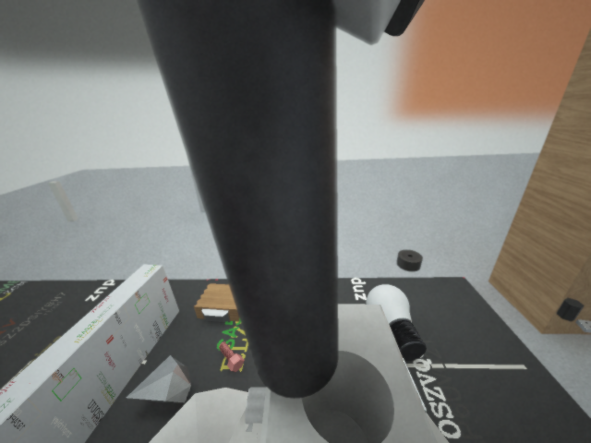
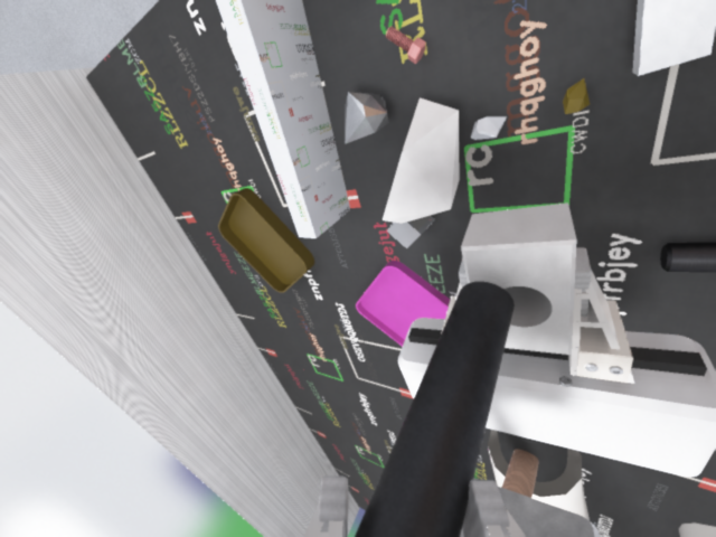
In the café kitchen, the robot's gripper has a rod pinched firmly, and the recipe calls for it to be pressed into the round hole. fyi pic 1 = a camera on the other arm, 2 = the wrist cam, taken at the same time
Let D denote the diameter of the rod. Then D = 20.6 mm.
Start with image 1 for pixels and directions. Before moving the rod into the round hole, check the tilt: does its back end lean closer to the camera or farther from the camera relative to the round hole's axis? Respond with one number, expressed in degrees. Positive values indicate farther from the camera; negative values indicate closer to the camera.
-5
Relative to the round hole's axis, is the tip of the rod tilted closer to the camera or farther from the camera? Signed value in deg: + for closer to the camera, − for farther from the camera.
-5
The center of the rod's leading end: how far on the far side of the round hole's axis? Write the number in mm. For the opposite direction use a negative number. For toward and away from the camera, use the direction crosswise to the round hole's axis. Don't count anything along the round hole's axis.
4
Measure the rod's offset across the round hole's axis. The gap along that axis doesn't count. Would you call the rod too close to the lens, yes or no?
No
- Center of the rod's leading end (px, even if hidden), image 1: [297, 355]
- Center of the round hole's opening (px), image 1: [346, 392]
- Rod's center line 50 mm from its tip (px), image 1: [266, 159]
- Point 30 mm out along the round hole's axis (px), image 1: [365, 296]
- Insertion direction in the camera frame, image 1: [-0.02, 0.89, 0.45]
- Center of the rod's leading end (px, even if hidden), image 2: [486, 298]
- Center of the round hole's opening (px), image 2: [520, 307]
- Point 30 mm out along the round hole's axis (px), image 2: [517, 367]
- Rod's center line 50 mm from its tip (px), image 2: [448, 412]
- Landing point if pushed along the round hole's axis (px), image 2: [487, 293]
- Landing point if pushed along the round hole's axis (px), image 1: [296, 363]
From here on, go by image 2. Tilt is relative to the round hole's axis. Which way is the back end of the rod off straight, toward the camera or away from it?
Away from the camera, by 4°.
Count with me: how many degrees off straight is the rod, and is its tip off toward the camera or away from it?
4 degrees, toward the camera.
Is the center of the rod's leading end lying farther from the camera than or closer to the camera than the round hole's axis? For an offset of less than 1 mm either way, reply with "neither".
Closer
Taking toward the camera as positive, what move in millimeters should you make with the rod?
-5 mm
